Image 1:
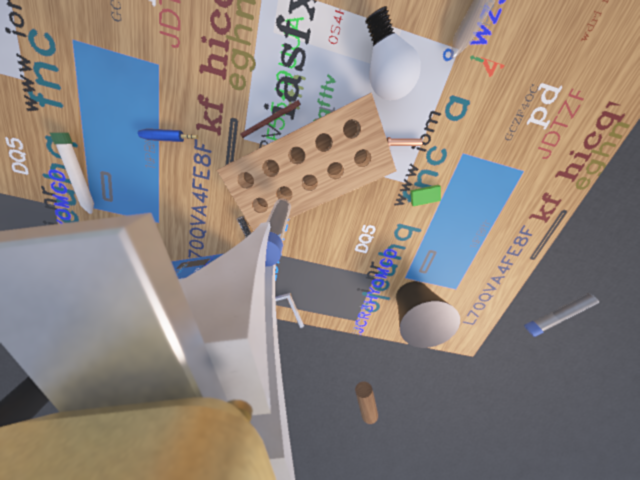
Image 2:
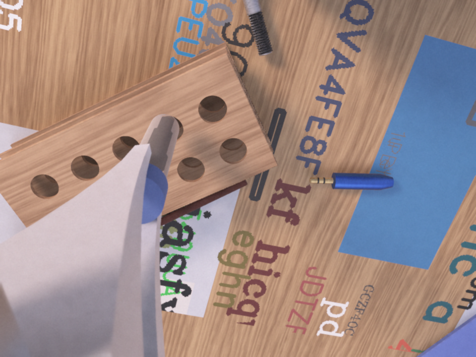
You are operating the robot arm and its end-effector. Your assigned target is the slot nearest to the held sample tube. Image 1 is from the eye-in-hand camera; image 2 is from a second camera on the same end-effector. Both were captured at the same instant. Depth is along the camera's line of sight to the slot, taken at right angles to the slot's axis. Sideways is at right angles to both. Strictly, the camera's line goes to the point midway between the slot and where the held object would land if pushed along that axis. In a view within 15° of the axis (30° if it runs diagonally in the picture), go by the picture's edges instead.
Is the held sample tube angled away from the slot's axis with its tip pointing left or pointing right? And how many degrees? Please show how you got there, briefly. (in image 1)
Tip at (282, 206)
50 mm back along its center line: (273, 232)
If it were straight, that would be at (272, 230)
The difference has a component of 1.5 px right
At about 1.67 px/mm, that's 1.5 / 1.67 = 0.9 mm
Its tail end leans asin(0.9 / 50) = 1° that way, so its tip points left
Final answer: Left, 1°

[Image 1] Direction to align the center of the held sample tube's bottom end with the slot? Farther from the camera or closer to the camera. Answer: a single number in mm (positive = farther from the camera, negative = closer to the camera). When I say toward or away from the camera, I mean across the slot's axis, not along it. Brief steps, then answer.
Image 1: tip at (282, 206), slot at (284, 194)
Image 2: tip at (164, 127), slot at (169, 129)
Let g be the gap along the axis, d the offset away from image 1's camera, and s the offset to the right in image 1
s ≈ 2.7 mm
In image 1 it looks 8.7 mm out along the axis: 0.27 g + 0.96 d - 0.02 s = 8.7
In image 2 it looks -0.4 mm out along the axis: 0.33 g - 0.94 d - 0.12 s = -0.4
Solving: g = 14.3 mm, d = 5.1 mm
Final answer: -5.1

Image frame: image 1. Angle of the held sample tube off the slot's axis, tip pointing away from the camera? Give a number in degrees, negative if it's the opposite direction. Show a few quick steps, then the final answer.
If it were straight, the held sample tube would be seen about 18° from end-on
It's seen about 20° from end-on
Its tail end leans 20 - 18 = 2° farther from the camera, so its tip points closer to the camera
Final answer: -2
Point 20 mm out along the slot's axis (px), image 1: (281, 200)
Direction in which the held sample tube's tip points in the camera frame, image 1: [-0.01, -0.44, 0.90]
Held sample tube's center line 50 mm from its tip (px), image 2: (149, 167)
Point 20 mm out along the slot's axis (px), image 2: (164, 144)
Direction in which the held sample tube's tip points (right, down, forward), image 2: [-0.05, -0.37, 0.93]
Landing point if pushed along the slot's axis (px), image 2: (167, 118)
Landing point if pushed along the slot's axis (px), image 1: (284, 201)
